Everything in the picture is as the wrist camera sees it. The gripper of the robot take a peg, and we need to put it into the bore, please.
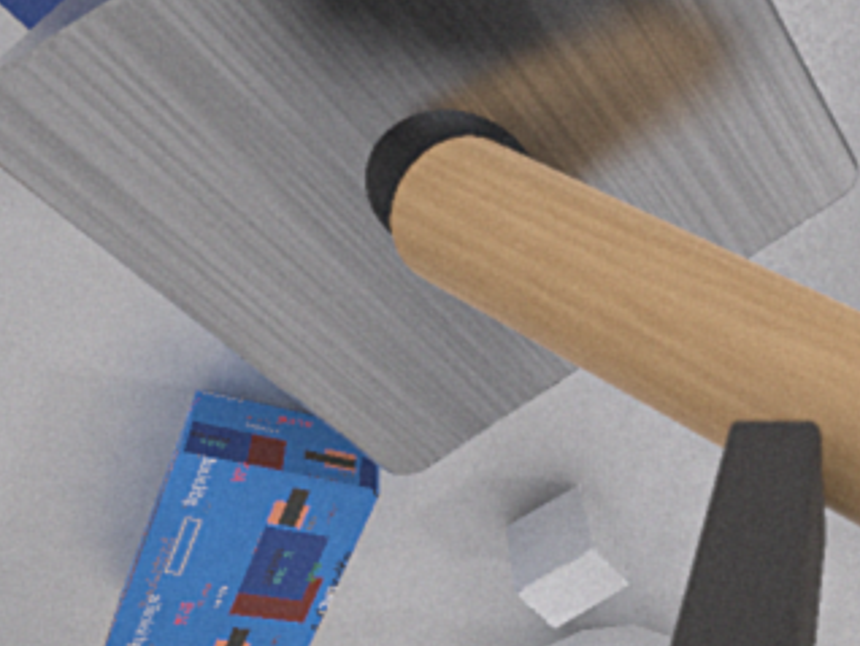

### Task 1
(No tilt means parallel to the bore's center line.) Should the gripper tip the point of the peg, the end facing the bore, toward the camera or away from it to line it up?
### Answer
Away from it
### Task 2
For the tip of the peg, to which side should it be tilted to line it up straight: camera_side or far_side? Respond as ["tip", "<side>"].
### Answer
["tip", "far_side"]
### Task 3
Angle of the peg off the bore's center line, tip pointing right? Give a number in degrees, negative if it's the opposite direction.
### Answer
-33
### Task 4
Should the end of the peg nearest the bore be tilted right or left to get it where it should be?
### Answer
right
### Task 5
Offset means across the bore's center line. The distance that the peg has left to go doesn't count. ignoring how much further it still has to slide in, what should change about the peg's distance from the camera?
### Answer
make it closer
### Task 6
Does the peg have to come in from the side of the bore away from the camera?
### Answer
Yes
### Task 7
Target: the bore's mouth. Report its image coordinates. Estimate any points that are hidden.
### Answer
[454, 188]
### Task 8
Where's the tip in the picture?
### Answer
[463, 212]
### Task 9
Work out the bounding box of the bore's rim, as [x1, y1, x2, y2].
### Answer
[365, 109, 538, 260]
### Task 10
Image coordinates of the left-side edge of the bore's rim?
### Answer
[365, 191]
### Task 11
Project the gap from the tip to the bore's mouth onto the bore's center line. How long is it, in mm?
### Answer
9.4 mm
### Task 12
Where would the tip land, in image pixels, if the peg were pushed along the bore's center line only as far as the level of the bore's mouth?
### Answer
[460, 192]
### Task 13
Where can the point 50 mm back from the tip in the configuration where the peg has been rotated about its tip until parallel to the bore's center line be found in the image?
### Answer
[482, 352]
